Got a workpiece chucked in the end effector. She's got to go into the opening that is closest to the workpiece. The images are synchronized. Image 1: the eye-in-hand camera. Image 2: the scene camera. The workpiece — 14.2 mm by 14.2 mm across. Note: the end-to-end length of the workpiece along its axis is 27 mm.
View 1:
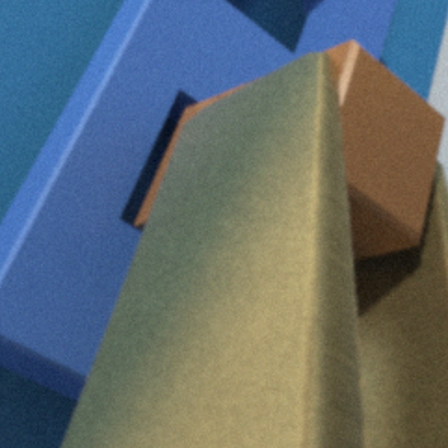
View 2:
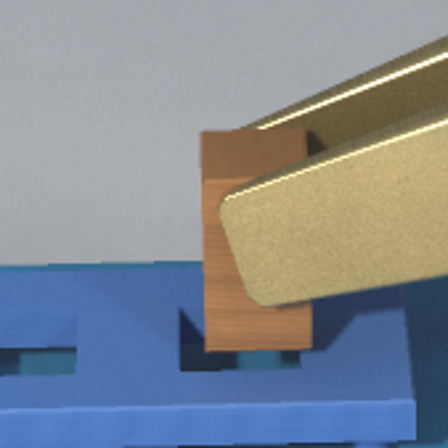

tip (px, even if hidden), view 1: (208, 198)
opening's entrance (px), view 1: (208, 187)
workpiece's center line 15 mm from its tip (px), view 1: (302, 167)
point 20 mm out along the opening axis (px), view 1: (331, 145)
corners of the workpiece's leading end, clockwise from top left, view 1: (184, 117), (269, 175), (232, 281), (137, 224)
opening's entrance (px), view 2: (239, 336)
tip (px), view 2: (257, 325)
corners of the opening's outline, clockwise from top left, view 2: (178, 305), (297, 302), (302, 368), (179, 371)
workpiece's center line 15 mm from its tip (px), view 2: (255, 231)
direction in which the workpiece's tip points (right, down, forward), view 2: [0.03, 0.84, 0.55]
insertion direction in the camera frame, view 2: [0.03, 0.83, 0.55]
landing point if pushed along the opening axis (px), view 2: (257, 340)
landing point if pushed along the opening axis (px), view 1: (194, 202)

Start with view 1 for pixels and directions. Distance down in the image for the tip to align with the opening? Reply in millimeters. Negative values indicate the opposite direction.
-1

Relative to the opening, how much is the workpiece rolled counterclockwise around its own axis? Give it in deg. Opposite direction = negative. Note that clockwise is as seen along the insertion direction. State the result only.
0

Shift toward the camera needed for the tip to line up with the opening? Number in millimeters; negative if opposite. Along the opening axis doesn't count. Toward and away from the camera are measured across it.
-2
